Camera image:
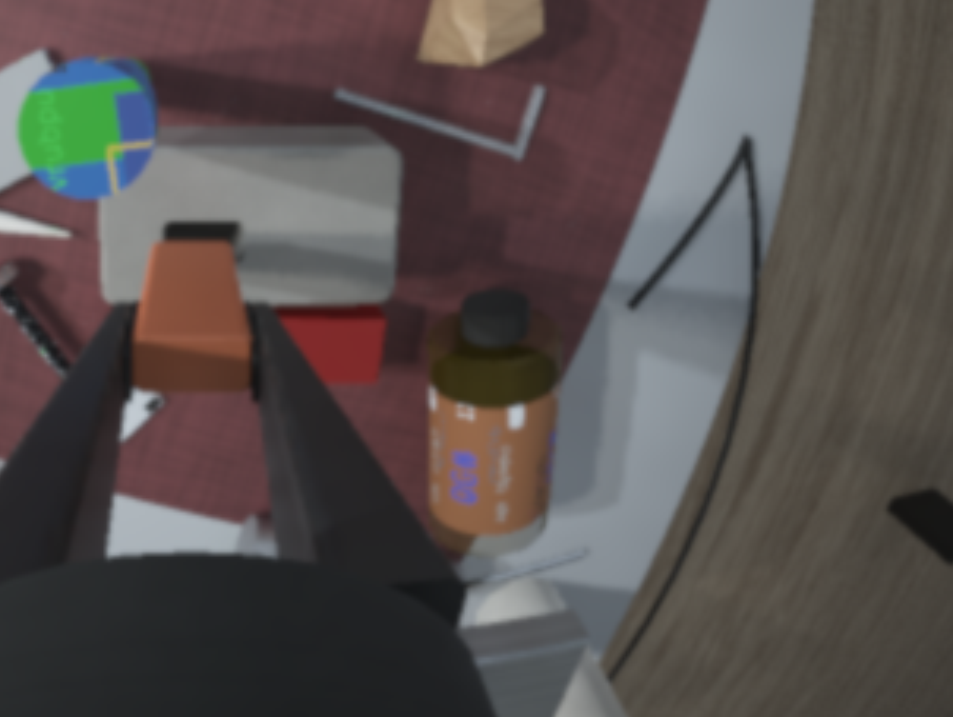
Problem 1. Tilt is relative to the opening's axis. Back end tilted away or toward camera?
toward

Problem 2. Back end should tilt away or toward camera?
away

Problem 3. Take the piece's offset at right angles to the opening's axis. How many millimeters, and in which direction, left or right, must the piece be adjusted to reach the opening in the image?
4.0 mm, right
